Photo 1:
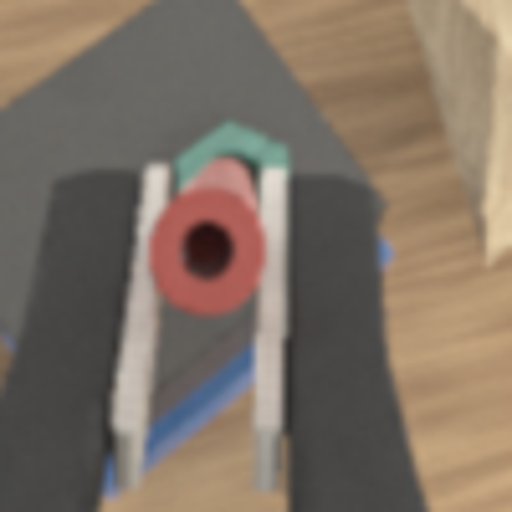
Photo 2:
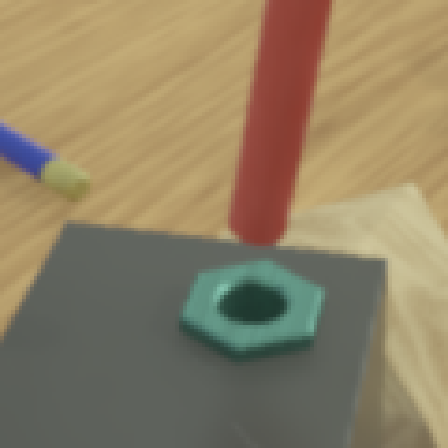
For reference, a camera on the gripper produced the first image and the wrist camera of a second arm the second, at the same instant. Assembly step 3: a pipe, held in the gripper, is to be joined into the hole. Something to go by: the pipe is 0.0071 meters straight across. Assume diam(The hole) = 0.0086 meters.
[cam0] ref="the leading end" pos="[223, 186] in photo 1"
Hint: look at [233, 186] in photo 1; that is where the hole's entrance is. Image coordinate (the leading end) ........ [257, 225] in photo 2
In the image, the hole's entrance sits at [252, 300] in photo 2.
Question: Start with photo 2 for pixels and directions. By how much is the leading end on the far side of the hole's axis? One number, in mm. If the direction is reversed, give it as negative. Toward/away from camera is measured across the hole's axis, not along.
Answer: -2

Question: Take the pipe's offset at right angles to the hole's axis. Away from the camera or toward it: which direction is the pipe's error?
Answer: Toward the camera.

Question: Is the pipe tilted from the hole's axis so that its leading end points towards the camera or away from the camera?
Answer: away

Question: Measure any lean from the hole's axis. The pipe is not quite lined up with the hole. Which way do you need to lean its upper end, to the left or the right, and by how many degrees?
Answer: To the left, 8°

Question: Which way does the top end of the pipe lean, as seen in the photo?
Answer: Right
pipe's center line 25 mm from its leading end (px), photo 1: [222, 193]
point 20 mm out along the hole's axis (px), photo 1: [232, 157]
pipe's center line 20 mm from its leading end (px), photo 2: [282, 88]
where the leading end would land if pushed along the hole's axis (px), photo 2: [257, 313]
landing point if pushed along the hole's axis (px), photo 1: [225, 203]

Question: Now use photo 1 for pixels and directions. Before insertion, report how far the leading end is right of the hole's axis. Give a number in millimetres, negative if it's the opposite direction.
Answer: -1
